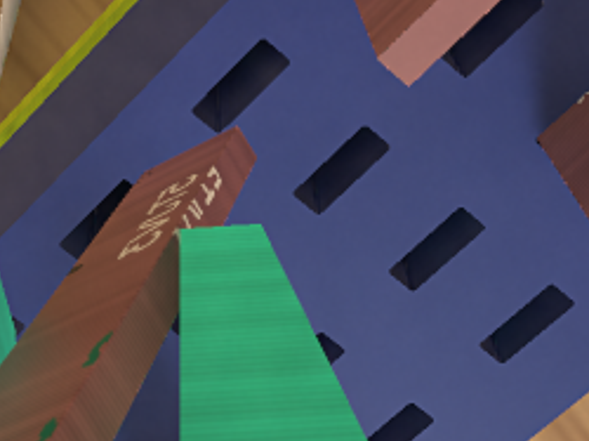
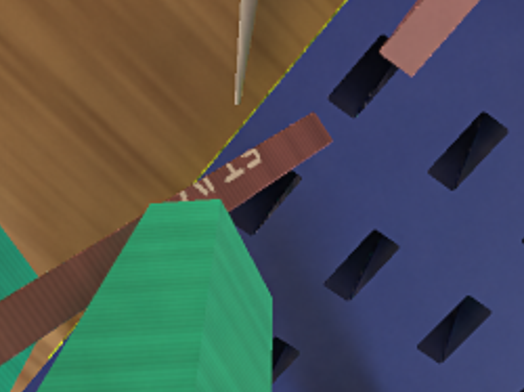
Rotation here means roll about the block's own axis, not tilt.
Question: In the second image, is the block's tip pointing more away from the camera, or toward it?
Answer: away

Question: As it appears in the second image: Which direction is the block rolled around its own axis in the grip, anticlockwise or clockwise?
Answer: anticlockwise

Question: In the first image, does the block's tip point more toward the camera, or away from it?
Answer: away
